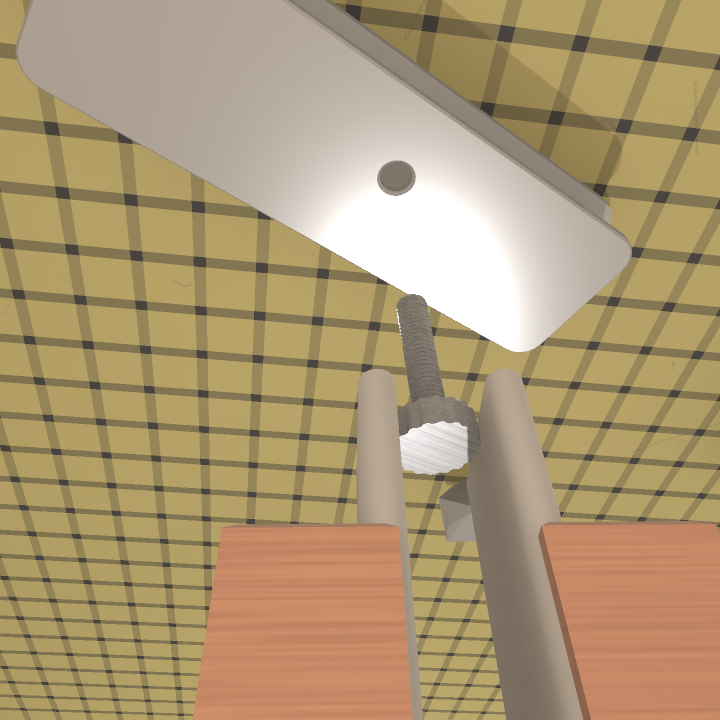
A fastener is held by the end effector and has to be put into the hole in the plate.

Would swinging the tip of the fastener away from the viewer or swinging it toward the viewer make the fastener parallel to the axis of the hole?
Away
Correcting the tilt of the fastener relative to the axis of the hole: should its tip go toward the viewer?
No
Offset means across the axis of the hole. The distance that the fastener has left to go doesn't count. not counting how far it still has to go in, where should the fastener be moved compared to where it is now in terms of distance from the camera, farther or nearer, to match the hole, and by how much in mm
farther, 1 mm
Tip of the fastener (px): (411, 304)
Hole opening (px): (396, 178)
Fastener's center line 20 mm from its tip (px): (433, 428)
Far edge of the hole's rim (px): (398, 192)
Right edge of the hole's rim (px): (412, 175)
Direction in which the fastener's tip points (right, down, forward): [-0.07, -0.73, 0.68]
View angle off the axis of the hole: 27.3°
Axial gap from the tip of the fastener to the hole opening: 37 mm
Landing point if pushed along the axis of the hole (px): (394, 172)
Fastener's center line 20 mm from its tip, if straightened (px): (425, 417)
